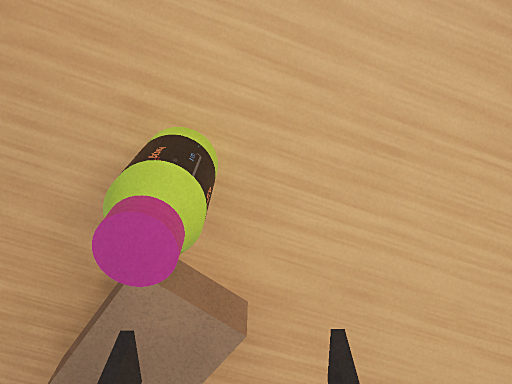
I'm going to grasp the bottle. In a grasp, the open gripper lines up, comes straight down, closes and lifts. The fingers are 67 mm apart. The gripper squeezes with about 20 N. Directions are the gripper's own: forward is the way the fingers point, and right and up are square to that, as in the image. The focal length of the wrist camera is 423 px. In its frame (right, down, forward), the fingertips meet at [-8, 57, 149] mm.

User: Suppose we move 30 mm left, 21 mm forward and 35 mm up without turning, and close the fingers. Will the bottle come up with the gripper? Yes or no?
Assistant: Yes

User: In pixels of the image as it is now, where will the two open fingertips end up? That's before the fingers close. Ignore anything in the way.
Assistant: [61, 239] and [243, 237]

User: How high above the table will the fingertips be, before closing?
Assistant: 70 mm

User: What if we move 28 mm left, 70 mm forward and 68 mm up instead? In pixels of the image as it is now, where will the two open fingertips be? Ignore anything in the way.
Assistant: [98, 120] and [248, 118]

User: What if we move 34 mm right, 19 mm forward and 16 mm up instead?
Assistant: [236, 284] and [412, 282]
